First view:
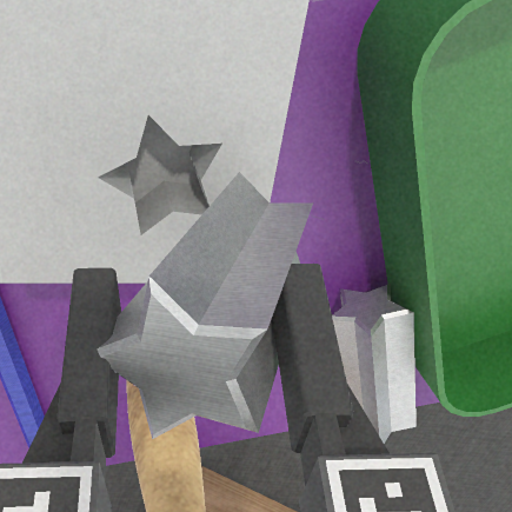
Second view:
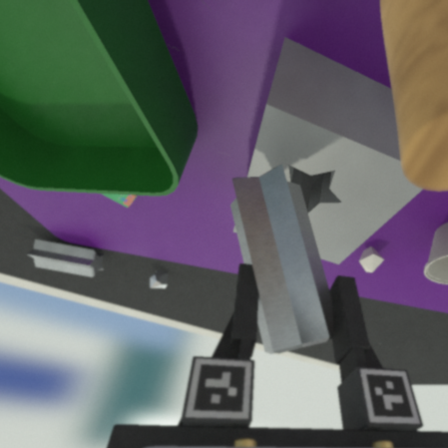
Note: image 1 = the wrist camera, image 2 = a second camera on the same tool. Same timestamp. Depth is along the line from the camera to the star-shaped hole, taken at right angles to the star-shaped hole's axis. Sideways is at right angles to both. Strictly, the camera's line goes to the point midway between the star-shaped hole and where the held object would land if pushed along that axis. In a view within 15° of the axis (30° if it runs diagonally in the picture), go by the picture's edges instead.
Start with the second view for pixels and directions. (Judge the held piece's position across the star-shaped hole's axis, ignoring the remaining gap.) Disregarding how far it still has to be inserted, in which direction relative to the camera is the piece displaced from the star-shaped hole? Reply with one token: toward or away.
toward
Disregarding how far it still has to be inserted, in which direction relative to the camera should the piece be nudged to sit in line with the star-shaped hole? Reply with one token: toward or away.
away
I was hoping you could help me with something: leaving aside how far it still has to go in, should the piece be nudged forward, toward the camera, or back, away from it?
back
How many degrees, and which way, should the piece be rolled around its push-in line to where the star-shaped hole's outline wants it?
5.6° clockwise.
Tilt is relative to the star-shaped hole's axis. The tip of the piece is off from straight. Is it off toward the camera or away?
toward
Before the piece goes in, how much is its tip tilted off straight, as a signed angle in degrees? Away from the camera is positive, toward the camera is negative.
-11.0°
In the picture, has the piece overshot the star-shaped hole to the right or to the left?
It has overshot to the left.
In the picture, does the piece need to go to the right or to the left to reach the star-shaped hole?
It needs to go to the right.
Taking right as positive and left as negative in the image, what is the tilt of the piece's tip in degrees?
-24.5°
